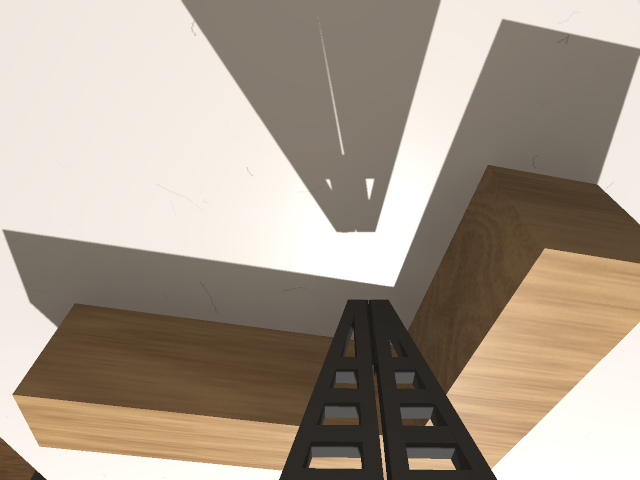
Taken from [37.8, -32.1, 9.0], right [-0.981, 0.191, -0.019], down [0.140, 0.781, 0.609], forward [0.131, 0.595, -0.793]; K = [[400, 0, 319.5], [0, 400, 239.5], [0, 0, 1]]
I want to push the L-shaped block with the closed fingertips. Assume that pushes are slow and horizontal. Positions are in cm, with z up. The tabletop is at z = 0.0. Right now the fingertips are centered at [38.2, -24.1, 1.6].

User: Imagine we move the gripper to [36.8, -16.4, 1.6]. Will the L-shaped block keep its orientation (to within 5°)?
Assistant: No.

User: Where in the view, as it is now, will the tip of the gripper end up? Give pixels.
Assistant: [430, 441]

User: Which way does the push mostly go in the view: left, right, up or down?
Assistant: down
